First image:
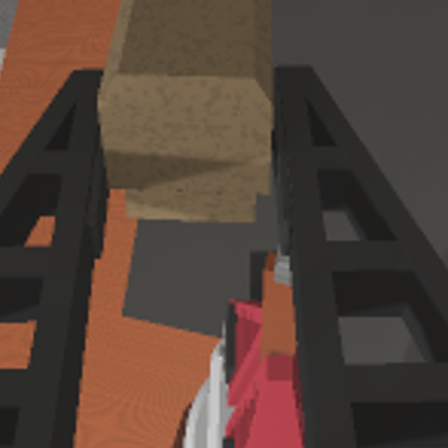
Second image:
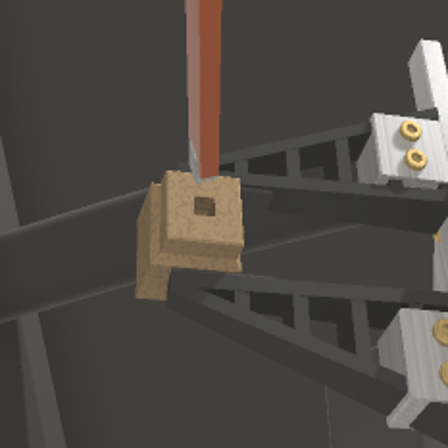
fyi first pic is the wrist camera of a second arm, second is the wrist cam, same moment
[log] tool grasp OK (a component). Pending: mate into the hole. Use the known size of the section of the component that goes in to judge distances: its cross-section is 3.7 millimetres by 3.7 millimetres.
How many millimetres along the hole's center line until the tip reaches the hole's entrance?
30.2 mm

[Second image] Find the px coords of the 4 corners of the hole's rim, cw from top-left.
(194, 195), (214, 198), (215, 216), (194, 214)

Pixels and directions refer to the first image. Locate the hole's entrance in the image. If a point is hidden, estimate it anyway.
(195, 170)

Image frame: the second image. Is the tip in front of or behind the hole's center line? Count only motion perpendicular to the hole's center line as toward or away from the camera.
In front

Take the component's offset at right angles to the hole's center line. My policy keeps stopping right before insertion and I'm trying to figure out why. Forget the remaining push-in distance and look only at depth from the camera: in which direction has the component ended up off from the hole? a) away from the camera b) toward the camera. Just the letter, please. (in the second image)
b

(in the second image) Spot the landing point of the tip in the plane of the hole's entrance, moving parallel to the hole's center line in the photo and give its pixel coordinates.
(163, 266)

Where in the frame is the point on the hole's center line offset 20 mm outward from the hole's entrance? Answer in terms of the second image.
(231, 148)

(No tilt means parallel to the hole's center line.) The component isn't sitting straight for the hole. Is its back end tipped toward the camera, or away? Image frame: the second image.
Toward

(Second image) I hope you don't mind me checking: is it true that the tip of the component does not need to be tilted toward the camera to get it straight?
No

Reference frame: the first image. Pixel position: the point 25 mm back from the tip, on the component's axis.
(283, 304)

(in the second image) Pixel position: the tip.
(203, 175)

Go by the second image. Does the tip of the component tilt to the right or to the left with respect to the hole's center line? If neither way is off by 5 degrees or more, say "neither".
Right

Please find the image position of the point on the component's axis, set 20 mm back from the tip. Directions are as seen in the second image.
(203, 99)

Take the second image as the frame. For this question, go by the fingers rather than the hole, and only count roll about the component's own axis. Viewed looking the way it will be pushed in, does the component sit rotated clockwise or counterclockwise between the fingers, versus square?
counterclockwise

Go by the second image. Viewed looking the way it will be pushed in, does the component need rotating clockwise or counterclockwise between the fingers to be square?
clockwise

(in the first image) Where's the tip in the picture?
(288, 256)

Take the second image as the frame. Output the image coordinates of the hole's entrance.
(204, 206)

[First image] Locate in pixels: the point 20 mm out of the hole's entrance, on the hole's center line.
(198, 262)

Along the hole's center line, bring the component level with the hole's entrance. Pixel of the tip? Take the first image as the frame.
(298, 124)

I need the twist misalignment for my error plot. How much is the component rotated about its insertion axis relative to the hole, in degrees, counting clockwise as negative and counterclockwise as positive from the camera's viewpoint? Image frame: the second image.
14°

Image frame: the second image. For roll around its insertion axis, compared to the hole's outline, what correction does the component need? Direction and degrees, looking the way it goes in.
Clockwise 14°
